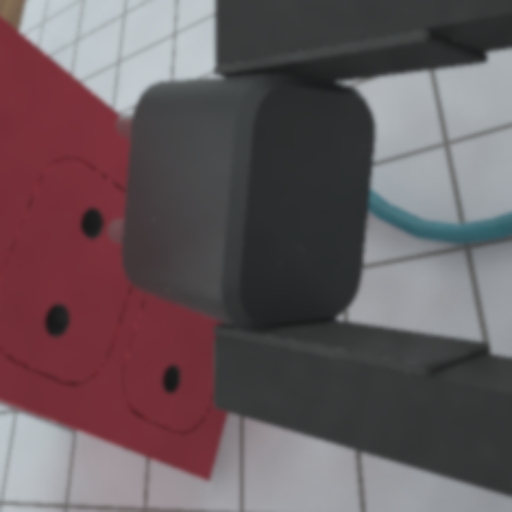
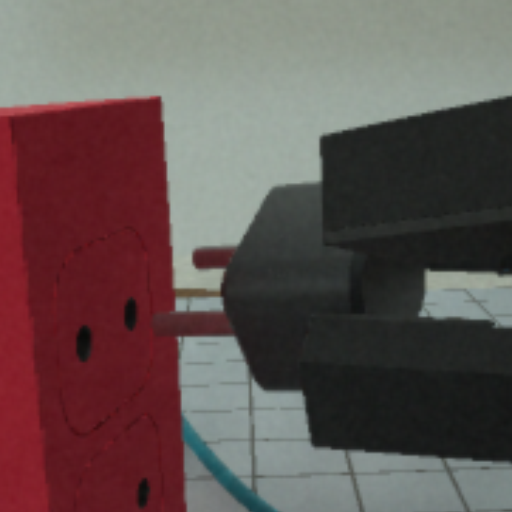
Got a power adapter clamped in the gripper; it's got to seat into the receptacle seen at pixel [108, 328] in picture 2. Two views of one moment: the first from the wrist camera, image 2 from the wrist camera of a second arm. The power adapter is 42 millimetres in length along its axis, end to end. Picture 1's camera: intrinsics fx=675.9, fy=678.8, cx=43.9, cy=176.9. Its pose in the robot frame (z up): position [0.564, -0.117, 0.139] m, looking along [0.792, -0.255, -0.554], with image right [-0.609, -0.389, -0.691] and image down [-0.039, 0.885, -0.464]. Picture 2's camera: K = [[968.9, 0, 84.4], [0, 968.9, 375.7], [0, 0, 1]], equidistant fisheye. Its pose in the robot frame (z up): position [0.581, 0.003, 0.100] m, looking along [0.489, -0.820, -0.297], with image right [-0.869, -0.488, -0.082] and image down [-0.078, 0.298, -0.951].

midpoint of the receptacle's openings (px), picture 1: (75, 270)
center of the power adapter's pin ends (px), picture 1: (120, 178)
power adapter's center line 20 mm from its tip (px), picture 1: (195, 189)
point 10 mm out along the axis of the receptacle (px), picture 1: (114, 276)
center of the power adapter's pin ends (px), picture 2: (176, 290)
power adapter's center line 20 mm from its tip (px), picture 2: (276, 286)
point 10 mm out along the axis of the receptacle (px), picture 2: (164, 330)
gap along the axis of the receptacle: 6 mm
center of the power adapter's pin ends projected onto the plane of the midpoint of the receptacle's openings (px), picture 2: (147, 289)
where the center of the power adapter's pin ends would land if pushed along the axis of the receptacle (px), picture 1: (97, 178)

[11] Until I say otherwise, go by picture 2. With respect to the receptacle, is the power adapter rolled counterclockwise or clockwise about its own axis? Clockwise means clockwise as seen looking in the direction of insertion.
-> counterclockwise

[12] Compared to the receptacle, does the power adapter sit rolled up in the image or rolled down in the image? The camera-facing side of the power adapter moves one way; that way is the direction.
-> down

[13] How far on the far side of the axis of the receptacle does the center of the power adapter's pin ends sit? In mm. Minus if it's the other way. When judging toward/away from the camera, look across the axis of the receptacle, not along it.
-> 16

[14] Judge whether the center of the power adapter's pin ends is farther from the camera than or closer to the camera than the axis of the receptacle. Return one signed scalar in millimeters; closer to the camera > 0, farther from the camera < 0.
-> -16

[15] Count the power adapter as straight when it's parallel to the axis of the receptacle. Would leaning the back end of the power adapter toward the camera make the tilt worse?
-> Yes

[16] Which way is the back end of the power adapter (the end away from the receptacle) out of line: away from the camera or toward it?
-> Toward it

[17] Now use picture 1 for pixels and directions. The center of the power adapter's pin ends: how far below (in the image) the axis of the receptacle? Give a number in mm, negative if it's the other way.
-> -17

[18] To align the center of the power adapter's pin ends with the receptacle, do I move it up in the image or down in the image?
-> down

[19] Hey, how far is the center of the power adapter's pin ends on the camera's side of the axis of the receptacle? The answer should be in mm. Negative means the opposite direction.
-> -4

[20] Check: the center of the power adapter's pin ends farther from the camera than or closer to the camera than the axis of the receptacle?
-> farther
